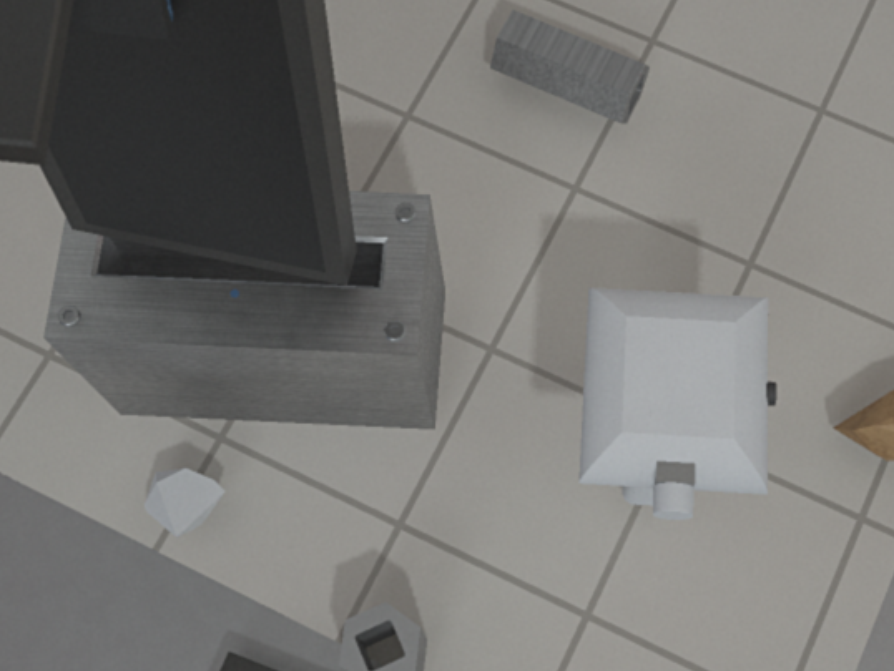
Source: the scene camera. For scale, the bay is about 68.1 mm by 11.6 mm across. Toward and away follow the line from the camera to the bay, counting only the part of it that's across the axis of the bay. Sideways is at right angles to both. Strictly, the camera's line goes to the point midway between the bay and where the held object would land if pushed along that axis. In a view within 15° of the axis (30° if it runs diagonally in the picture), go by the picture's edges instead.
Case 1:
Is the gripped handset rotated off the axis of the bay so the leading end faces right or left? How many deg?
5° left

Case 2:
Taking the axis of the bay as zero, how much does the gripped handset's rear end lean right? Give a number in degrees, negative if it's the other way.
5

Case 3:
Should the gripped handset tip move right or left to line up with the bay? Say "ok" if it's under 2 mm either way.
Right

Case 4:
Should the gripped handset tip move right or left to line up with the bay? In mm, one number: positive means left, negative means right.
-3.4

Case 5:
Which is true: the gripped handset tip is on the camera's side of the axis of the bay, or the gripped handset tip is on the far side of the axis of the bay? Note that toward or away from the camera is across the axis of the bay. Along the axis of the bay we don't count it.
Far side

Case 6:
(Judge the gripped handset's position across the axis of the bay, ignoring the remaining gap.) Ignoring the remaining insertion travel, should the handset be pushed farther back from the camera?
No.

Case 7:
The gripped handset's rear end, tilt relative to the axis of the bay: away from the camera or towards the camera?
Away

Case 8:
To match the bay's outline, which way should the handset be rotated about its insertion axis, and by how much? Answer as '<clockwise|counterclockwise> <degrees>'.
counterclockwise 9

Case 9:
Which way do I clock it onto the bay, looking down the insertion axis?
Counterclockwise

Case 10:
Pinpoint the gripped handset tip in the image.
(215, 241)

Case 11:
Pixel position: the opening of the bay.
(239, 256)

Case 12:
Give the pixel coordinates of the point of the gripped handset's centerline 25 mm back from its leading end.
(197, 186)

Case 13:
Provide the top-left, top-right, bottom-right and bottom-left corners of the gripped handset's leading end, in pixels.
(85, 196), (356, 252), (347, 286), (72, 230)

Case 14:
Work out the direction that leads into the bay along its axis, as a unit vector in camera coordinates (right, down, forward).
[0.00, 0.34, 0.94]

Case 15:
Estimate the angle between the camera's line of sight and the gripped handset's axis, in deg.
30

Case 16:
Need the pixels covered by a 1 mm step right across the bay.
4.2

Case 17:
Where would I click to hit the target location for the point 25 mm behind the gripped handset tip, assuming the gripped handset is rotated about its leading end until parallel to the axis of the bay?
(189, 194)

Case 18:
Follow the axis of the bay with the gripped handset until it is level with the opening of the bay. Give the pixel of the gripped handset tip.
(222, 255)
